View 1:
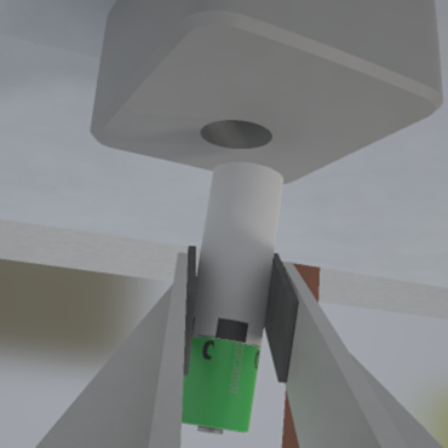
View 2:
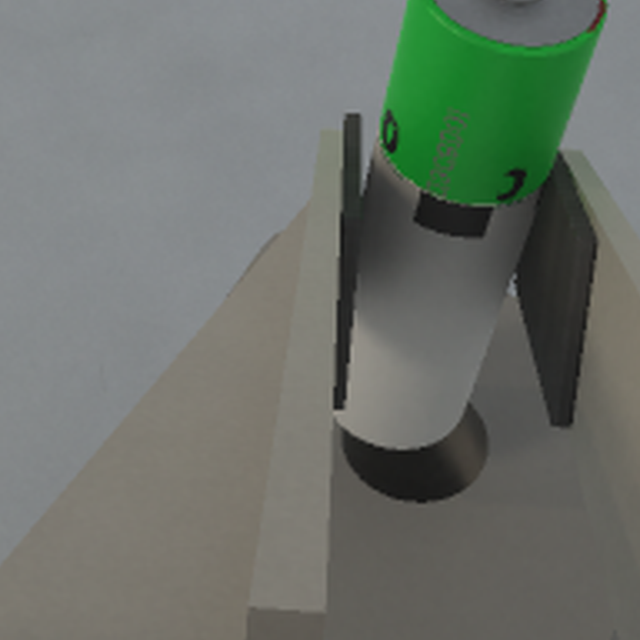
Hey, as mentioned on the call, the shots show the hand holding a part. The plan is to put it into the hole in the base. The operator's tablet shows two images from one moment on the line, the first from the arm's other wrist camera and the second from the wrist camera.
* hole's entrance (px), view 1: (236, 135)
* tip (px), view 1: (248, 174)
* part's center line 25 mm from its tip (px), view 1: (235, 267)
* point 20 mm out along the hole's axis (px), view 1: (231, 206)
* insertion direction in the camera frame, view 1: [0.08, -0.98, 0.18]
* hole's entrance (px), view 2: (415, 438)
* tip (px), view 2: (393, 388)
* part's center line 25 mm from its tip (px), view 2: (431, 259)
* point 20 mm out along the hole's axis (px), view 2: (431, 343)
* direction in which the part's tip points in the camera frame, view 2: [-0.15, 0.66, 0.74]
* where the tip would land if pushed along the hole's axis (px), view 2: (385, 438)
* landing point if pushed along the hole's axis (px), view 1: (250, 136)
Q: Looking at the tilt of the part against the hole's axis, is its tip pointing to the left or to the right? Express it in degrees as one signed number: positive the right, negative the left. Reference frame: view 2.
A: -5
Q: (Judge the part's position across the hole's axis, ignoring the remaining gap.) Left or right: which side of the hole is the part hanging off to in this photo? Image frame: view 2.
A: left
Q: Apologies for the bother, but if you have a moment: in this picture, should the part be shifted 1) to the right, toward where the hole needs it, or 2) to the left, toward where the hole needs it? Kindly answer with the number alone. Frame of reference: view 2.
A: 1
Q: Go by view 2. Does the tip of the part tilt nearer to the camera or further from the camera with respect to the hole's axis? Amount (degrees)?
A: 0°
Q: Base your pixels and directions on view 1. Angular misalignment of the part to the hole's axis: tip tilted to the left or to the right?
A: right
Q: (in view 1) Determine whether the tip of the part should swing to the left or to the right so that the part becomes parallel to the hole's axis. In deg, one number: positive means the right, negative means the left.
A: -4
